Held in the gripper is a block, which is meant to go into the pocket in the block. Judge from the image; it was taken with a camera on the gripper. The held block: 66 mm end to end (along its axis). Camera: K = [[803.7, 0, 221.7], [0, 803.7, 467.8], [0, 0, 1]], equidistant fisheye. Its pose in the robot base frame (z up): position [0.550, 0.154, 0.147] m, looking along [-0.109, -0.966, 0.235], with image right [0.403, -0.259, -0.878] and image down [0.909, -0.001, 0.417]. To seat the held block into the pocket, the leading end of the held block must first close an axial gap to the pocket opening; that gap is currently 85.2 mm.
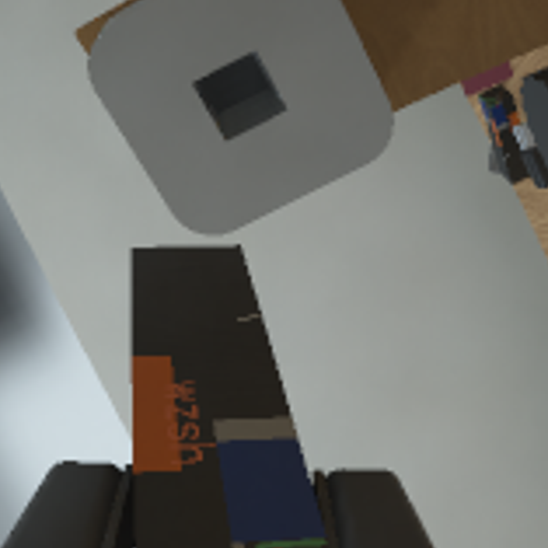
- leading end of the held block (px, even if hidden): (185,293)
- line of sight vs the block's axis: 27°
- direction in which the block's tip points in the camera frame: [-0.10, -0.63, 0.77]
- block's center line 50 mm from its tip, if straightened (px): (204,496)
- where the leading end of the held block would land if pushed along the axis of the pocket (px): (172,152)
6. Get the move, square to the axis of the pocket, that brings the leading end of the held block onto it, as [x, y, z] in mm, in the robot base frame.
[-3.5, 3.2, -21.8]
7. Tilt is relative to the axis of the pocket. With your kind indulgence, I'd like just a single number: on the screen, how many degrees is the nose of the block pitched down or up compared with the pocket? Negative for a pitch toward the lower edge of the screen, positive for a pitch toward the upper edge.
+2°
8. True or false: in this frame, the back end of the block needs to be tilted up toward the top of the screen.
True
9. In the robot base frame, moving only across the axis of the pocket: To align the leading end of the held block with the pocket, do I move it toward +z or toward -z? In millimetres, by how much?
-z, 21.8 mm
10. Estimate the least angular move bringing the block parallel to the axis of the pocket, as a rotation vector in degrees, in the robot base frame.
[0, 0, 2]
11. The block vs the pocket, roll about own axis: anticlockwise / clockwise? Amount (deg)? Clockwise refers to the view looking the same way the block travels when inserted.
clockwise, 30°
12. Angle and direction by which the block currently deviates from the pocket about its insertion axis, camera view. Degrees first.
30° clockwise
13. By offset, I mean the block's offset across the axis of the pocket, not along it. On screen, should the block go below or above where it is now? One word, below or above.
above
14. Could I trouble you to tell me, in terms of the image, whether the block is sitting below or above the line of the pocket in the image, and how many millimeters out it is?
Below, 14.5 mm
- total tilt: 2°
